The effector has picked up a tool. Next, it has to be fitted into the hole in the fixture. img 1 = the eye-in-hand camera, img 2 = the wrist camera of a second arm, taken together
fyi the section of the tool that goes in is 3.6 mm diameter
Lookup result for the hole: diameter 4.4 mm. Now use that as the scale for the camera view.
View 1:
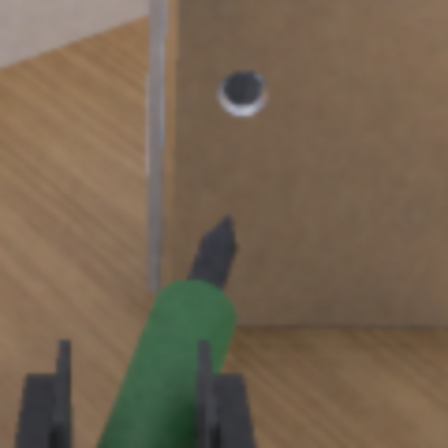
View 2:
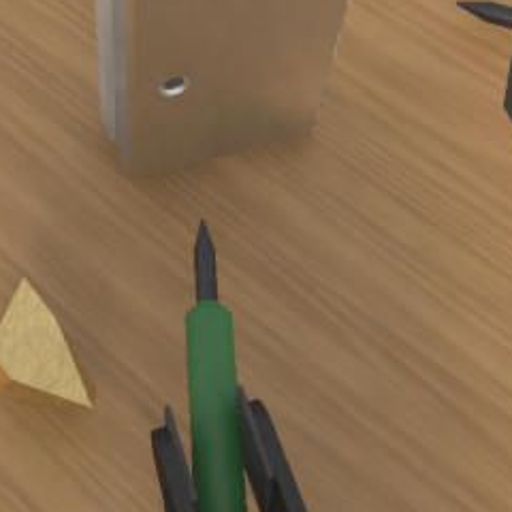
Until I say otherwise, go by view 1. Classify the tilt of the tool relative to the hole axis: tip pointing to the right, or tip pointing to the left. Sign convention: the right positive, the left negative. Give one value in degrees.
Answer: +14

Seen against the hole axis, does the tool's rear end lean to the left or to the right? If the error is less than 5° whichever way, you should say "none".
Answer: Left
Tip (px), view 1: (229, 217)
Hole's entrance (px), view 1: (243, 93)
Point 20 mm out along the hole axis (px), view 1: (255, 184)
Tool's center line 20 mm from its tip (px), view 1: (186, 335)
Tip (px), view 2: (202, 219)
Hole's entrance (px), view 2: (174, 86)
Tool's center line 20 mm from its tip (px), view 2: (209, 336)
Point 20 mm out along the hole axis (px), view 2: (206, 179)
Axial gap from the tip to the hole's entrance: 27.5 mm
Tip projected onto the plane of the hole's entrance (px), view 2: (158, 87)
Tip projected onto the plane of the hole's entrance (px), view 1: (216, 86)
